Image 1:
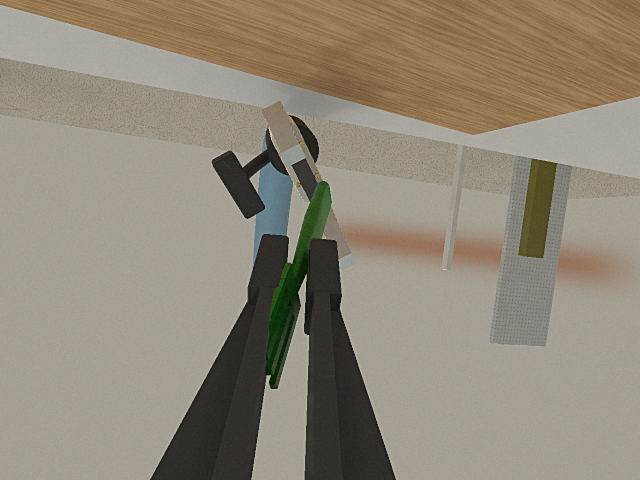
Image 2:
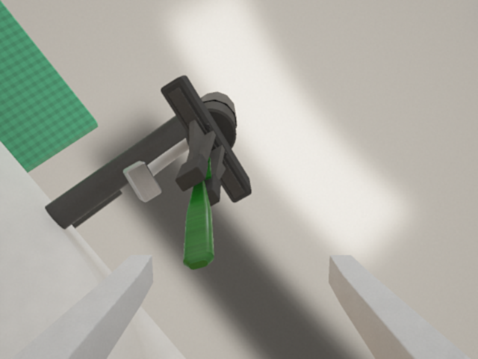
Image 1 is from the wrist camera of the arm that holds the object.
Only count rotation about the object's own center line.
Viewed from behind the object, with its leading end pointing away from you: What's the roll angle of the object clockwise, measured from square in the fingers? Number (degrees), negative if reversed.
-15
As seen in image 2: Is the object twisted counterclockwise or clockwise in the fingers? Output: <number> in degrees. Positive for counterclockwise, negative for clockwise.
-15
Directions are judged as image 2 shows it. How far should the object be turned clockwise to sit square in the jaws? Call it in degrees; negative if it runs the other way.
-15
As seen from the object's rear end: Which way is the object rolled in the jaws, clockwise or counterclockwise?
counterclockwise
